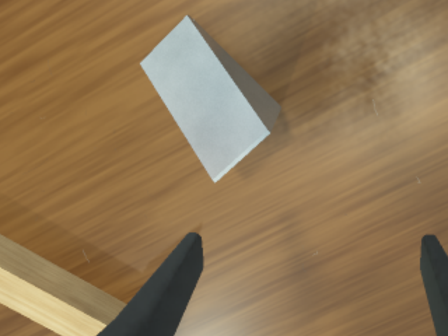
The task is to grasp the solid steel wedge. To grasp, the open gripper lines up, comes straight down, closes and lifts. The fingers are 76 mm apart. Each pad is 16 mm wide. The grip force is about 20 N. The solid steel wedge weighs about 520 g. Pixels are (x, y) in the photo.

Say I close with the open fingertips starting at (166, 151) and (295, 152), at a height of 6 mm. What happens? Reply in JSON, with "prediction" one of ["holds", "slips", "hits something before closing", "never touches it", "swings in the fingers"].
{"prediction": "slips"}
